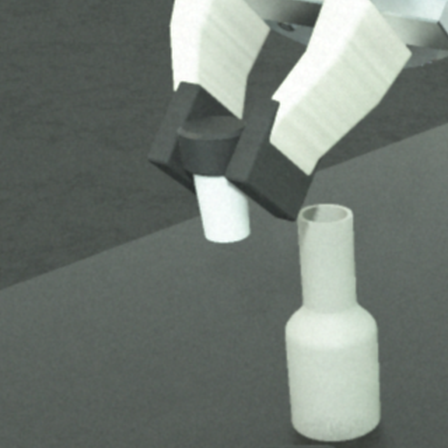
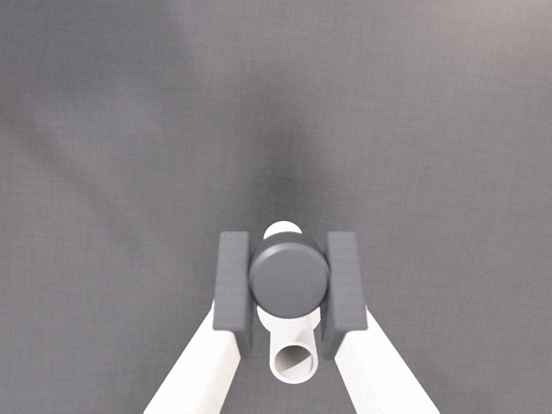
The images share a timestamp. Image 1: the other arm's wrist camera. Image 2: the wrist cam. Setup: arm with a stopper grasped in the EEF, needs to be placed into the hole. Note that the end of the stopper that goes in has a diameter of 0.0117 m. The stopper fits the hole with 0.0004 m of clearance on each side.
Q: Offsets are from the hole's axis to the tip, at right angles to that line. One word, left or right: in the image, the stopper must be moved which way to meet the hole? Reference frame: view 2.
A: right
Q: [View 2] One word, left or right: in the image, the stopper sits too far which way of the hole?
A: left
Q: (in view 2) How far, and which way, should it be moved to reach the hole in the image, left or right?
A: 0.8 mm right
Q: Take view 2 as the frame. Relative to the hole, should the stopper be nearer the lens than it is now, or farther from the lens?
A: Farther
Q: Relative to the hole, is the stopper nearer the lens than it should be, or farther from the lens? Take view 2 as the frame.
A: Nearer
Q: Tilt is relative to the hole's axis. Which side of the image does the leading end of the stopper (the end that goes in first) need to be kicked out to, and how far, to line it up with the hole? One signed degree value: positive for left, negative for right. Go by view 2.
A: -2°
